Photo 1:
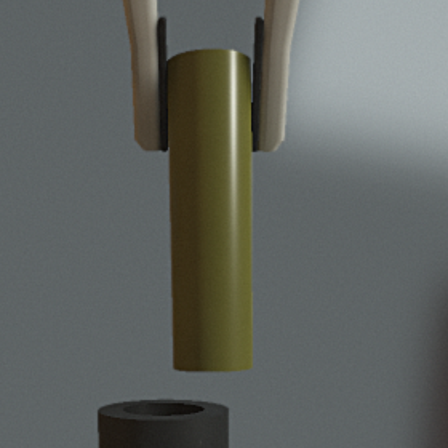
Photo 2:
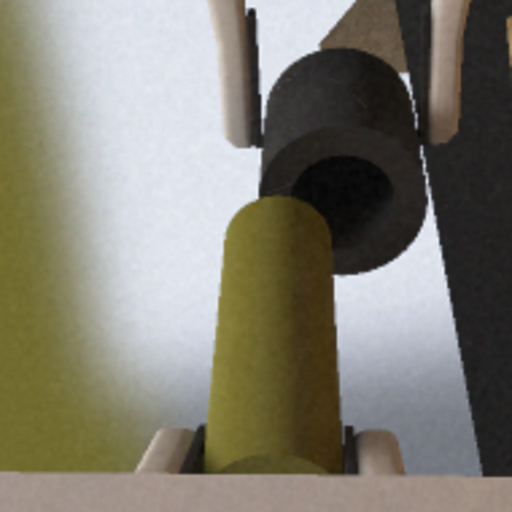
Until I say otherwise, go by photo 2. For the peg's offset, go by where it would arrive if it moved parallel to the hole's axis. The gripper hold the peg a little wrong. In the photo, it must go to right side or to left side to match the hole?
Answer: Right side
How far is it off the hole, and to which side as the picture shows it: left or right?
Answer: 9.7 mm to the left
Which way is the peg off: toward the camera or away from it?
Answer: Away from the camera, 2.5 mm.
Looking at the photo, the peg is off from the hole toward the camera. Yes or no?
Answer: No
